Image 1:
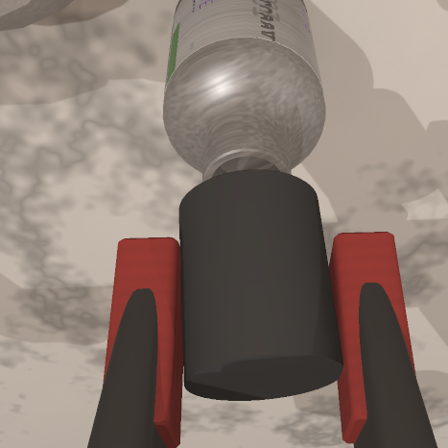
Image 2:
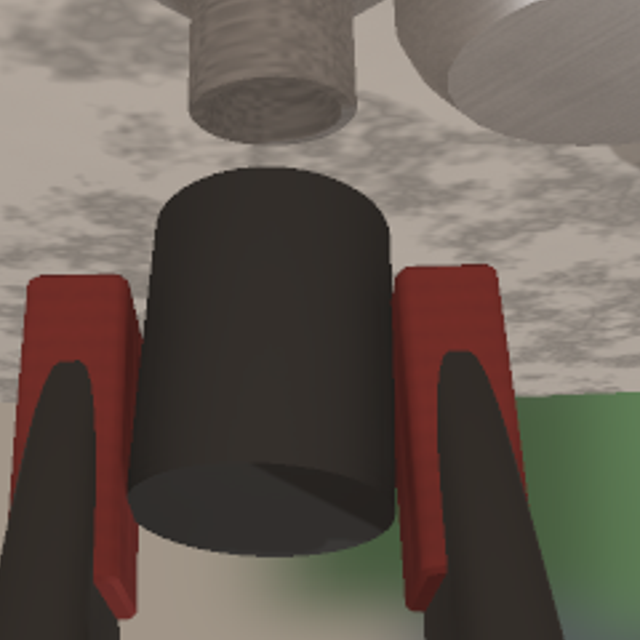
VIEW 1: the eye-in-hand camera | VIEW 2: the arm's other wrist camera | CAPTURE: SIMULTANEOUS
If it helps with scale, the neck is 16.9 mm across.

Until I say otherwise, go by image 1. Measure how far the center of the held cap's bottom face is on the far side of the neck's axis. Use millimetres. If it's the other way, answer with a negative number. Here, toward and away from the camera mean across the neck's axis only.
-5

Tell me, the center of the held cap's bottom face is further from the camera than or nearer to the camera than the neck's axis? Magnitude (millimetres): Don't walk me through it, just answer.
5 mm nearer
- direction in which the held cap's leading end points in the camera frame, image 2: [0.04, -0.82, 0.57]

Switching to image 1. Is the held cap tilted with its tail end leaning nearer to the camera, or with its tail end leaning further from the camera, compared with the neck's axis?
further

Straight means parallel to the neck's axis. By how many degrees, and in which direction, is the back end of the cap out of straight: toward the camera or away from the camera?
16°, away from the camera
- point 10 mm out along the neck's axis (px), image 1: (248, 222)
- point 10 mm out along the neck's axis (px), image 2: (273, 207)
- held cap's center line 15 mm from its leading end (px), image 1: (256, 289)
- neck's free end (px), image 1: (247, 185)
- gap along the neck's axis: 11 mm
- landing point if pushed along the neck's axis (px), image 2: (271, 133)
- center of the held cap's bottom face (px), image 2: (272, 237)
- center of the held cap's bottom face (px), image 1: (248, 207)
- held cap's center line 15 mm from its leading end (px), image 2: (266, 370)
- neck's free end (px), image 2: (272, 113)

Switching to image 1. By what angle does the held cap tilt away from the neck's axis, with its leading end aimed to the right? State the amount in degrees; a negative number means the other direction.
-3
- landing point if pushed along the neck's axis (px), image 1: (247, 164)
